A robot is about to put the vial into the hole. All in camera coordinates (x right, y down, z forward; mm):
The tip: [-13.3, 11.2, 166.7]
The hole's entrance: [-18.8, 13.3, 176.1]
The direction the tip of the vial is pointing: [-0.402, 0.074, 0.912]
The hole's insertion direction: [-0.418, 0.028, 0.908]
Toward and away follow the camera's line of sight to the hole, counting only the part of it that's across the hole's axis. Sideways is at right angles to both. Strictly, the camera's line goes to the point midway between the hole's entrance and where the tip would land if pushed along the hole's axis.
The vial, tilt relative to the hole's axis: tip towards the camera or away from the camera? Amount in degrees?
away, 1.3 deg
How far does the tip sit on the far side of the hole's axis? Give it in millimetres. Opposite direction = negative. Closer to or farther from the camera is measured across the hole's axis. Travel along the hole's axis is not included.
1
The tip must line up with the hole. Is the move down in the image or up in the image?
down
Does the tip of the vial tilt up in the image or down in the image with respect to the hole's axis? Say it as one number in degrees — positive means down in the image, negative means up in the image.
2.5
